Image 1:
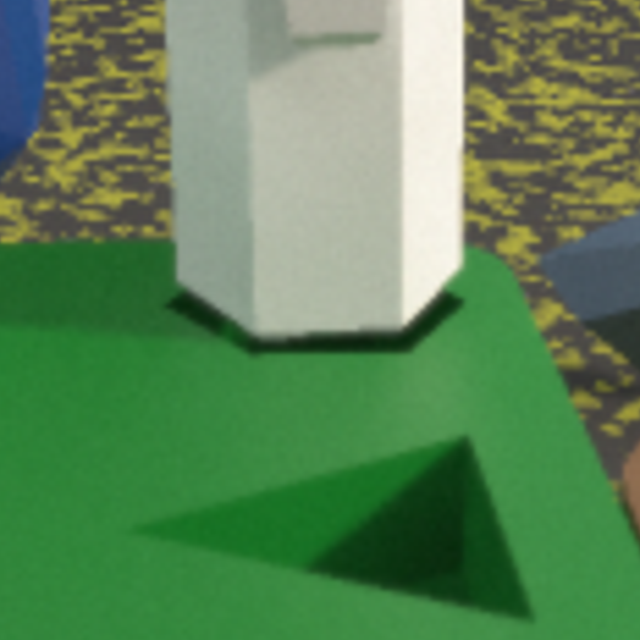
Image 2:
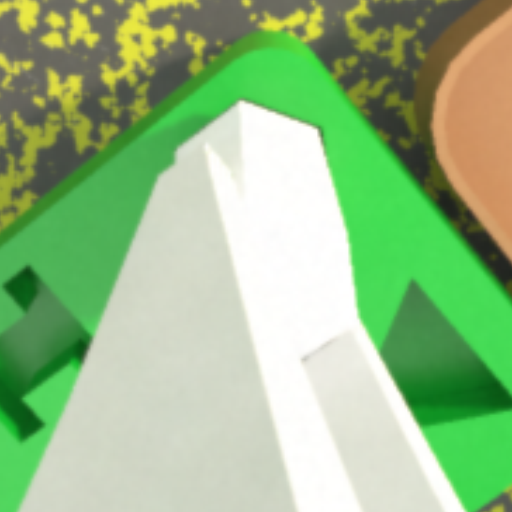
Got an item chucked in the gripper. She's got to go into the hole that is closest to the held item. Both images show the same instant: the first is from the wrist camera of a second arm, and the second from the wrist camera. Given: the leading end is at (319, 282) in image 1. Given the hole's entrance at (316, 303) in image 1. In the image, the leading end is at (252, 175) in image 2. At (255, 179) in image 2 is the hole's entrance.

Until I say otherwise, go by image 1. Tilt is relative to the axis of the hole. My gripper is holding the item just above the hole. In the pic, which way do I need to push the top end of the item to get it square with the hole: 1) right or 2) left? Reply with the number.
1
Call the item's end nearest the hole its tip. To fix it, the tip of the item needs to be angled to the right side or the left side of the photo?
It needs to be angled to the left side.
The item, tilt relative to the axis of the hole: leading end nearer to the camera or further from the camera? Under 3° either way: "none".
further
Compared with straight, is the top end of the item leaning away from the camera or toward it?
Toward
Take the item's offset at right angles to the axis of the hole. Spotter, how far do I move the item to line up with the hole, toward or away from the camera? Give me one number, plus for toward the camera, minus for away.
+1.5 mm
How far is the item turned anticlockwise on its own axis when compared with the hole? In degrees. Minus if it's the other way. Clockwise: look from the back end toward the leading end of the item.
-1
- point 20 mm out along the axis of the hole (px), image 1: (320, 127)
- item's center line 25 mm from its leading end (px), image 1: (315, 70)
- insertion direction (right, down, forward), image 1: [-0.03, 0.92, 0.39]
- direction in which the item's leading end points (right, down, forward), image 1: [0.01, 0.87, 0.49]
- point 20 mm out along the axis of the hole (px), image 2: (254, 205)
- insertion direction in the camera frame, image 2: [-0.01, -0.07, 1.00]
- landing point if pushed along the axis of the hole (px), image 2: (252, 172)
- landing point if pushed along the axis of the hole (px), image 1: (319, 298)
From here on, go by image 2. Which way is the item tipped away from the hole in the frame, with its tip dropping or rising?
rising
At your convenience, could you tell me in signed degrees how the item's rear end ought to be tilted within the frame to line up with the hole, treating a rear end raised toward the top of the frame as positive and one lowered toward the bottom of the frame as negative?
+7°
